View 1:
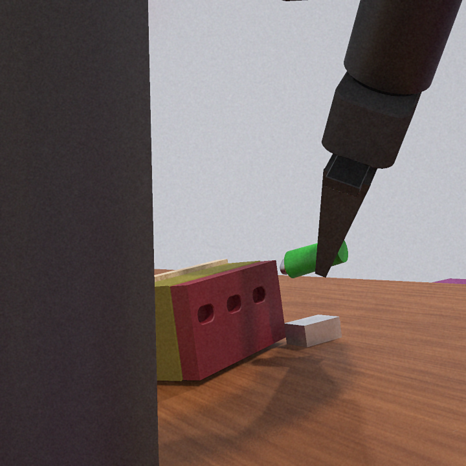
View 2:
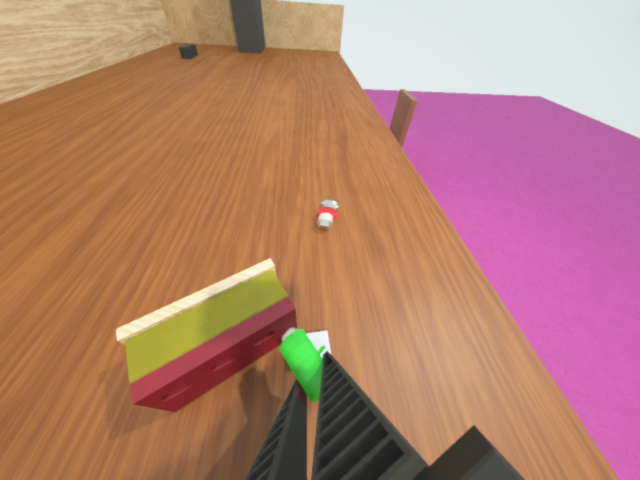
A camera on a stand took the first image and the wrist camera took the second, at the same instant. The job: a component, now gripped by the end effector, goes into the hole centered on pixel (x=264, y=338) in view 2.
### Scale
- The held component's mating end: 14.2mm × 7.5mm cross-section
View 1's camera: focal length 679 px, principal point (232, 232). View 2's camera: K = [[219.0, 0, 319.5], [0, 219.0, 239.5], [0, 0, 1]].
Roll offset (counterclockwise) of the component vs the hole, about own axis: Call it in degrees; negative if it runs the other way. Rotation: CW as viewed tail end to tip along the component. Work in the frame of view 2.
+30
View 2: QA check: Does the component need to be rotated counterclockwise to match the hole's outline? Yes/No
No
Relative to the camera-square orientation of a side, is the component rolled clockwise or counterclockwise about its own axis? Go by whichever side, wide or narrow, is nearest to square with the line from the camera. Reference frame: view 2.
Counterclockwise
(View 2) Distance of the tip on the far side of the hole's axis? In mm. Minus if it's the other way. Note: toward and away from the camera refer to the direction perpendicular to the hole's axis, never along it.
-14
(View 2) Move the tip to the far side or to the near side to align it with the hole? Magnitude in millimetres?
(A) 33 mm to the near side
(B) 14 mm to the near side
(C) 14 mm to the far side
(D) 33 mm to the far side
C
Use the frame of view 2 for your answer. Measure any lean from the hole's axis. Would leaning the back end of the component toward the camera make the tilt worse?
Yes
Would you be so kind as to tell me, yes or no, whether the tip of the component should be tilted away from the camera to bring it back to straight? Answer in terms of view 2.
No
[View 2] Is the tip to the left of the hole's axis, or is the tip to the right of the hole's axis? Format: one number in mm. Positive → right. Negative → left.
+16
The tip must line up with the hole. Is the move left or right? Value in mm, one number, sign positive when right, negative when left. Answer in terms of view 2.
-16
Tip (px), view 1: (283, 266)
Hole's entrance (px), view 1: (259, 294)
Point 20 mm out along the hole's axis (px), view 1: (287, 293)
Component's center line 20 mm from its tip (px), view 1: (310, 258)
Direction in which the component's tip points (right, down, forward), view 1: [-0.82, 0.28, 0.50]
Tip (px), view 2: (287, 333)
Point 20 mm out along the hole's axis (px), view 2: (276, 363)
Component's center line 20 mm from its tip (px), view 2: (303, 357)
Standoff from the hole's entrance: 12 mm
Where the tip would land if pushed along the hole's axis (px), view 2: (280, 319)
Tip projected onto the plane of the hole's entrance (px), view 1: (267, 268)
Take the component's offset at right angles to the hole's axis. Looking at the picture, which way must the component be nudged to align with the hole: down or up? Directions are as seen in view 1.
Down
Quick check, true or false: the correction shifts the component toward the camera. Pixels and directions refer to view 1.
True
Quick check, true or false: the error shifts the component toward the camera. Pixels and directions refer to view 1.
False
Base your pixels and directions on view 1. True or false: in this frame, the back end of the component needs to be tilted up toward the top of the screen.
False
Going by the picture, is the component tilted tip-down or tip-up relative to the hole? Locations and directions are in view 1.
tip-down
